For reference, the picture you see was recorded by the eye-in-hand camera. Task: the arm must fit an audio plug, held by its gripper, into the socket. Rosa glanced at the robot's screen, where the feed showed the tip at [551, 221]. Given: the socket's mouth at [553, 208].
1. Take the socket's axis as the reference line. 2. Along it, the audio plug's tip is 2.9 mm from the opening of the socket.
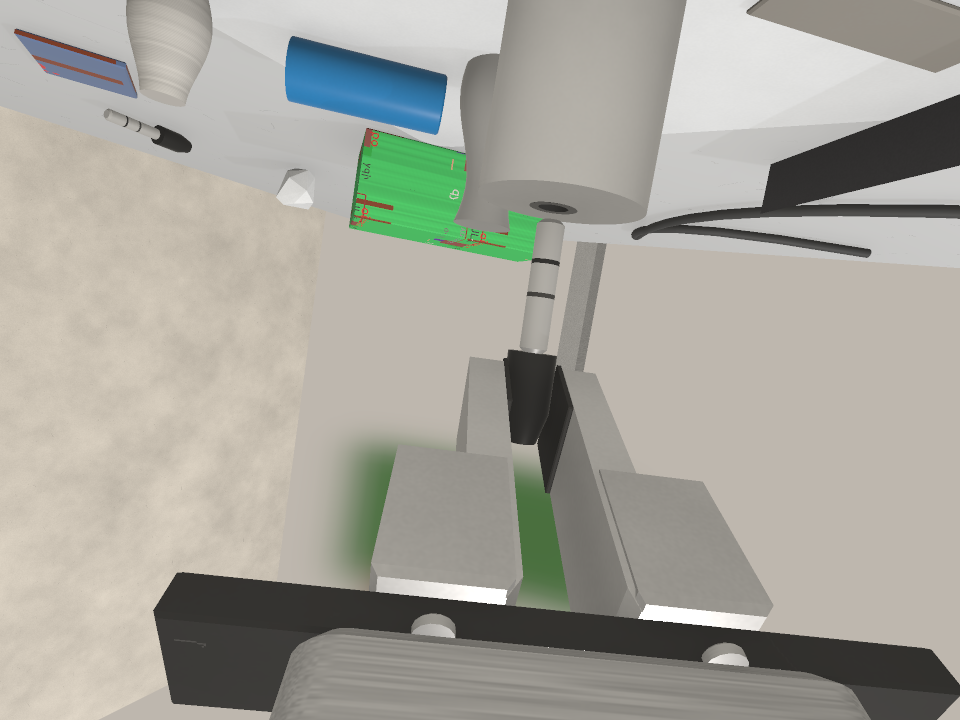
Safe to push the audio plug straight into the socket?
Not yet. Tilt the audio plug's back end 2° further from the camera, pivoting on its tip. Then slide it straight in.

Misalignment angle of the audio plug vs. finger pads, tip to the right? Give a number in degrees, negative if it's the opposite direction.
0

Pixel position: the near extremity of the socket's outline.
[553, 204]

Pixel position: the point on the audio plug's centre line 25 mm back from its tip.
[535, 331]

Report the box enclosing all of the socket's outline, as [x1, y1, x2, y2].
[538, 204, 568, 211]

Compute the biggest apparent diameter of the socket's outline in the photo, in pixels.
30

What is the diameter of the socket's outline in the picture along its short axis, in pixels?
7

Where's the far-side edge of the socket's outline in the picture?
[552, 211]

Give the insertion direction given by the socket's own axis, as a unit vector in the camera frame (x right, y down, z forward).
[0.16, -0.98, -0.09]

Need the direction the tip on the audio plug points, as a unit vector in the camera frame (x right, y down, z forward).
[0.14, -0.99, -0.05]

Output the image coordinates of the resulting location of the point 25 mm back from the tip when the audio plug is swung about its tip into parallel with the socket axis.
[532, 330]

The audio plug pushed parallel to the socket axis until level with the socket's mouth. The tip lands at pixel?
[553, 208]

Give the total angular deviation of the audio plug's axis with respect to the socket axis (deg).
3
